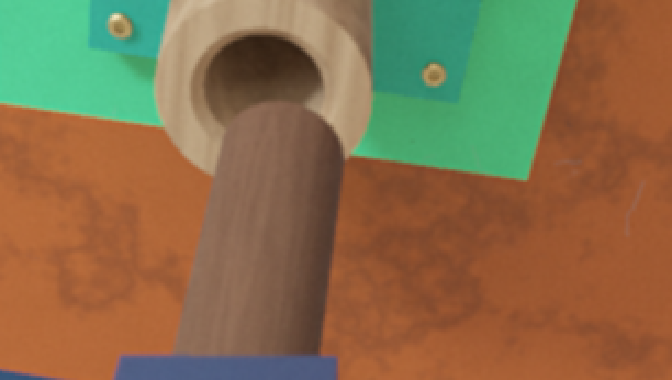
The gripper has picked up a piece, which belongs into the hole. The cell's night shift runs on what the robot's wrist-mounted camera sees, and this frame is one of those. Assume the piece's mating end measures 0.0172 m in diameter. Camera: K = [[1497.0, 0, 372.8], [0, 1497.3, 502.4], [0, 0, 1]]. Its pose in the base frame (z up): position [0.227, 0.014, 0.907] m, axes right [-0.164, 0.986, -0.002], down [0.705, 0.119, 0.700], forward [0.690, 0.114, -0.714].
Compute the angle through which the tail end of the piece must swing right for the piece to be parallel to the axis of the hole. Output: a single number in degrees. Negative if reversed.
3
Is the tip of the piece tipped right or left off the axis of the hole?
right
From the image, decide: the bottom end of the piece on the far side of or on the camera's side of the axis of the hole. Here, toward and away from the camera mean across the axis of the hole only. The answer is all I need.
far side
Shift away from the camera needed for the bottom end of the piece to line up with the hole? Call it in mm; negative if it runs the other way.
-2.2
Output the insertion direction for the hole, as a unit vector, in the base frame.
[0.00, 0.00, -1.00]
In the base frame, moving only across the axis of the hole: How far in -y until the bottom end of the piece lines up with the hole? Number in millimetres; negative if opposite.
3.5
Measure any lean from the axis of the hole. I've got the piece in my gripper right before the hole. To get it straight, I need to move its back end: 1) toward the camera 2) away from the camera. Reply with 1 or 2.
1
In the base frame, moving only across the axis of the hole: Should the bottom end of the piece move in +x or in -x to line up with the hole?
-x
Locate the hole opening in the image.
(263, 96)
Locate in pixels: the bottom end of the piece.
(282, 156)
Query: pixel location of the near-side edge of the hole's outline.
(268, 40)
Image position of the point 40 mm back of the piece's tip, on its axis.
(249, 343)
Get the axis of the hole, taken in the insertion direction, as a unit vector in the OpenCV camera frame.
[0.00, -0.70, 0.71]
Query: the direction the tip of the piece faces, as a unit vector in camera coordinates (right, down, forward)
[0.06, -0.72, 0.69]
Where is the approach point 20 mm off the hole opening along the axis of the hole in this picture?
(255, 172)
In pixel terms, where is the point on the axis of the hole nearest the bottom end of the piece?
(259, 139)
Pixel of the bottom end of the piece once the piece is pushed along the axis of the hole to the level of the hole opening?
(286, 113)
